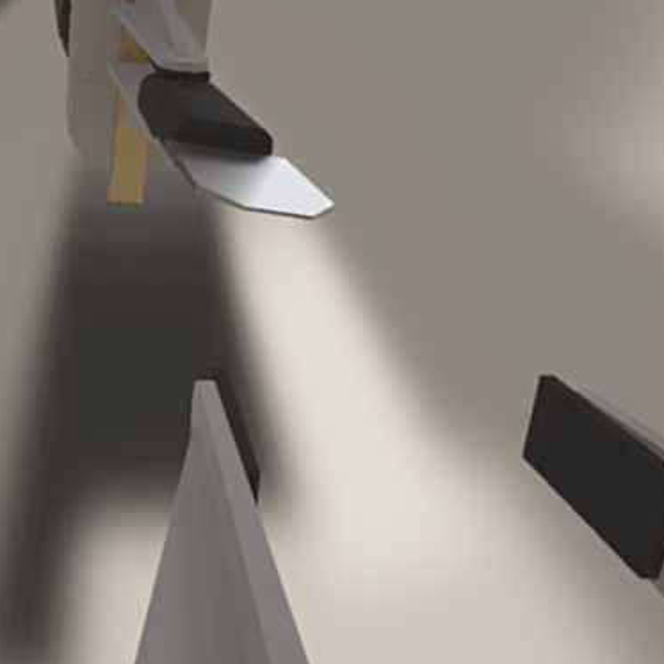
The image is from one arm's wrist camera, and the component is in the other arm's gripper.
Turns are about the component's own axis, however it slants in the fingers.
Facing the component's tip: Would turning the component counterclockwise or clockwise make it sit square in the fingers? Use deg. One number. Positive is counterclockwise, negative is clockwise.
6

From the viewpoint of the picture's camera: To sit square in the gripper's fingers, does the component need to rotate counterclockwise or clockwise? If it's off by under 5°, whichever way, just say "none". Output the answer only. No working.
Counterclockwise

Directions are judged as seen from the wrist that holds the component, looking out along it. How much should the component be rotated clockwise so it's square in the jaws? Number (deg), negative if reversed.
6
